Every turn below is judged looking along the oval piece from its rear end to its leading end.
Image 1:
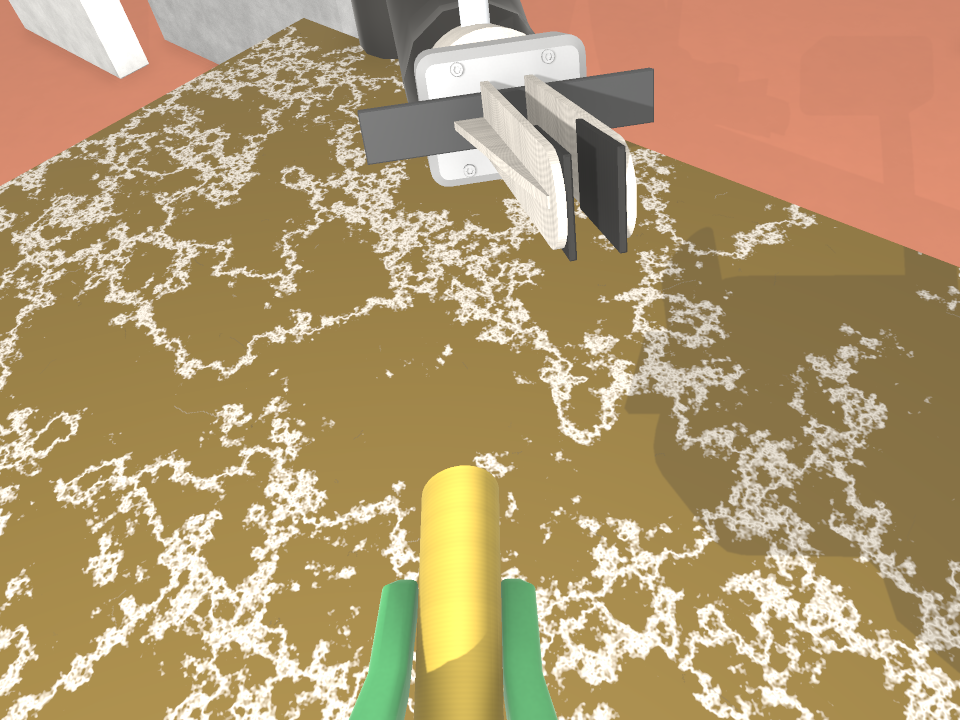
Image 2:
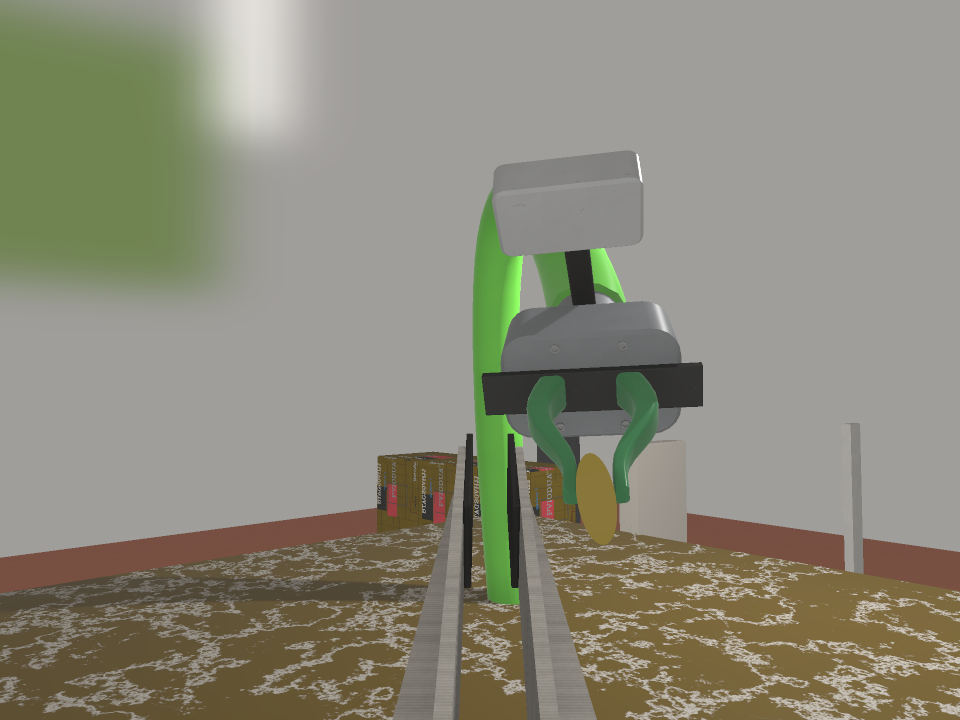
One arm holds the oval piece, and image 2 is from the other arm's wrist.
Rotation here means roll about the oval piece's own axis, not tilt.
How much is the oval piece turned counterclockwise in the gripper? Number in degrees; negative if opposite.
-7
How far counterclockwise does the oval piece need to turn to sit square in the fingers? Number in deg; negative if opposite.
7
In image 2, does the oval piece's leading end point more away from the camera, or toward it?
Toward
